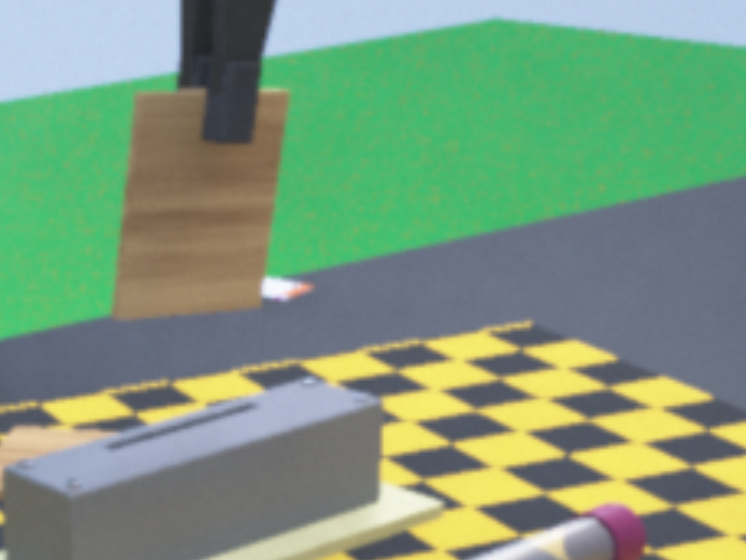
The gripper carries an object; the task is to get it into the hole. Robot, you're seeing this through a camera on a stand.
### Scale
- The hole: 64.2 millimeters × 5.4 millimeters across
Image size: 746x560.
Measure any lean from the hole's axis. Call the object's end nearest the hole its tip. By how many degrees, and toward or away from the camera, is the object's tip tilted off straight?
5 degrees, toward the camera.
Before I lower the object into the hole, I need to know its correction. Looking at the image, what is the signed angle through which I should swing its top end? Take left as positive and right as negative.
7°
